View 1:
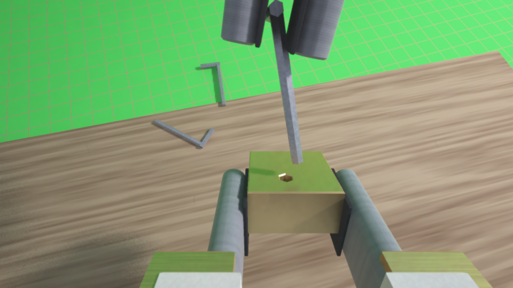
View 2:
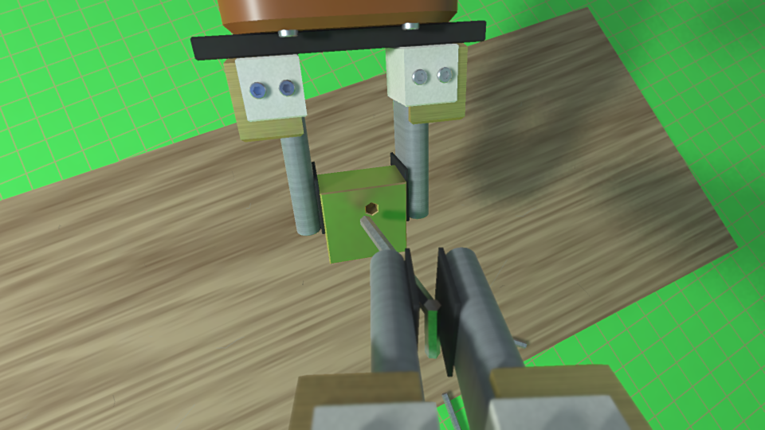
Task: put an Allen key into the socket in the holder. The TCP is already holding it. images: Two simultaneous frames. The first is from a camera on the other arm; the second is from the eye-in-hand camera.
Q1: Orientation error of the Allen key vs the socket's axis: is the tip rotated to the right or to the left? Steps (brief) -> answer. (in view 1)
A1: Tip at (297, 162)
30 mm back along its center line: (283, 67)
If it were straight, that would be at (304, 65)
The difference has a component of 20.7 px to the left
At about 3.65 px/mm, that's 20.7 / 3.65 = 5.7 mm
Its tail end leans asin(5.7 / 30) = 11° that way, so its tip points to the right
So: right
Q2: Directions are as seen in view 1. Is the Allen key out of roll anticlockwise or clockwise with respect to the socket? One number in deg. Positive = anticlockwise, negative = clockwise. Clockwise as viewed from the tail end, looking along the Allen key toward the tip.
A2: 3
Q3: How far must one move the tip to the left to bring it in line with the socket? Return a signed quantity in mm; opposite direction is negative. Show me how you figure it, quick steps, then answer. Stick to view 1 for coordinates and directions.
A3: Tip at (297, 162), socket at (286, 177)
Gap along the axis ≈ 5.4 mm
Pushed straight in, it lands at (296, 176)
Its miss has a component of 10.1 px to the right
Scale that way ≈ 3.05 px/mm
Offset = 10.1 / 3.05 = 3.3 mm
So: 3.3
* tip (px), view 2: (364, 220)
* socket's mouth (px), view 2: (371, 209)
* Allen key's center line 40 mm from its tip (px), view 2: (423, 298)
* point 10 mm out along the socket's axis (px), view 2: (377, 223)
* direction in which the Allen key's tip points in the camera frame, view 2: [-0.40, -0.47, 0.79]
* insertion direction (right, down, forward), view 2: [-0.22, -0.49, 0.85]
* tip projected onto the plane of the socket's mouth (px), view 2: (362, 212)
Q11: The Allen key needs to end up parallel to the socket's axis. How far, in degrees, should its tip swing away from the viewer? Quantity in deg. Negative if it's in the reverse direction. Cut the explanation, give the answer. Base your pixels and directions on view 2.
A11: 4
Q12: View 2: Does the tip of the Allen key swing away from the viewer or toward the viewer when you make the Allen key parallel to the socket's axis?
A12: away
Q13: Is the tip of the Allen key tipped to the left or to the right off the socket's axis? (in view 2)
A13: left
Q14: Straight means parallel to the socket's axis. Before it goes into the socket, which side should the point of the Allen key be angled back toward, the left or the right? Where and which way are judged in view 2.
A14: It should be angled back toward the right.
